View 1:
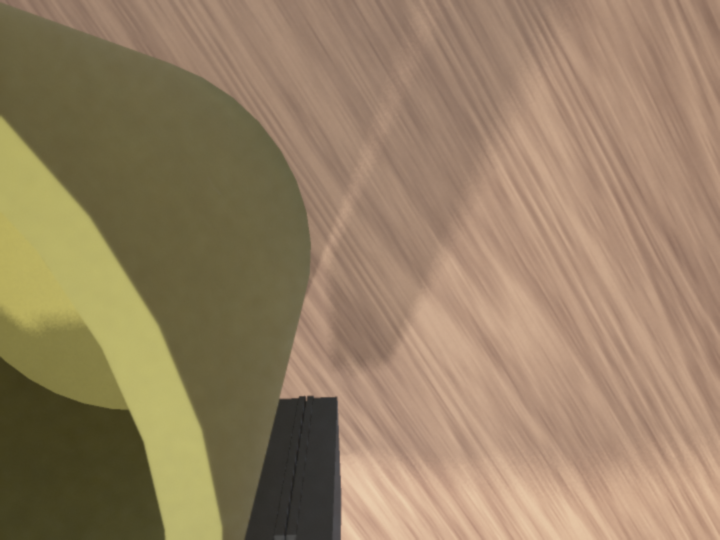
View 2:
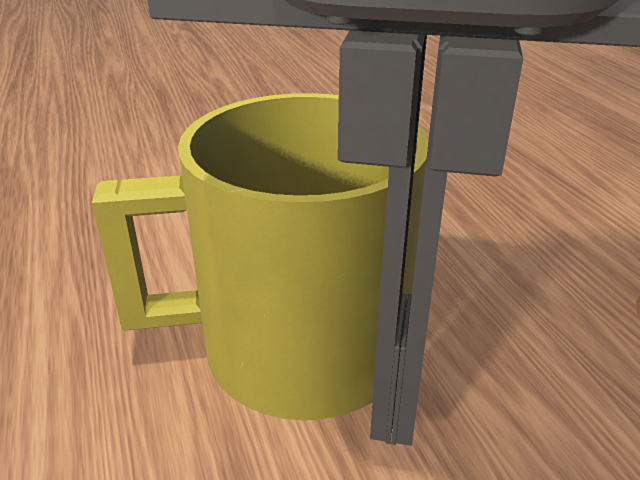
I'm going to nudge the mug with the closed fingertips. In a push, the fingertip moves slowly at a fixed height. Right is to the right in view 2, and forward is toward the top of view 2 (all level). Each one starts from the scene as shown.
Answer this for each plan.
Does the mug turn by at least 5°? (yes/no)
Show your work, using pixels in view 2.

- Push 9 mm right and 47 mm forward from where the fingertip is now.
Center of mass: [289, 267]
Path: [394, 414] to [407, 316]
Looking along the push, its line passes 43 mm right of the center of mass.
Pushing on the right turns it counterclockwise.
Answer: yes

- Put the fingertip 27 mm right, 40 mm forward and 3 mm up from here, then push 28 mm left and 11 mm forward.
Center of mass: [289, 267]
Path: [456, 323] to [378, 304]
Looking along the push, its line passes 16 mm right of the center of mass.
Pushing on the right turns it counterclockwise.
Answer: yes

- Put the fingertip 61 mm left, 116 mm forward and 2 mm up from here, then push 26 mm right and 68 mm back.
Center of mass: [289, 267]
Path: [240, 215] to [290, 310]
The line of the push goes through the center of mass.
That leaves almost no lever to turn it.
Answer: no

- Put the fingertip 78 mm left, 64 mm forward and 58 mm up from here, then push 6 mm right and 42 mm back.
Center of mass: [289, 267]
Path: [164, 159] to [157, 223]
Looking along the push, its line passes 40 mm right of the center of mass.
Pushing on the right turns it counterclockwise.
Answer: yes

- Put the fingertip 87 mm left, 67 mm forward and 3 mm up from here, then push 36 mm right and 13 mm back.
Center of mass: [289, 267]
Path: [162, 278] to [248, 299]
Looking along the push, its line passes 1 mm left of the center of mass.
That leaves almost no lever to turn it.
Answer: no

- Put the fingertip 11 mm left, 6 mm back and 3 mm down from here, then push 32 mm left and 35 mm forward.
Center of mass: [289, 267]
Path: [360, 437] to [266, 358]
Looking along the push, its line passes 18 mm left of the center of mass.
Pushing on the left turns it clockwise.
Answer: yes

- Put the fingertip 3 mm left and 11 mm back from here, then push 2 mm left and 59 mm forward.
Center of mass: [289, 267]
Path: [388, 444] to [369, 315]
Looking along the push, its line passes 30 mm right of the center of mass.
Pushing on the right turns it counterclockwise.
Answer: yes

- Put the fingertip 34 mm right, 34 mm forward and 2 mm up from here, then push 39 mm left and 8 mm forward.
Center of mass: [289, 267]
Path: [478, 336] to [369, 321]
Looking along the push, its line passes 2 mm right of the center of mass.
That leaves almost no lever to turn it.
Answer: no
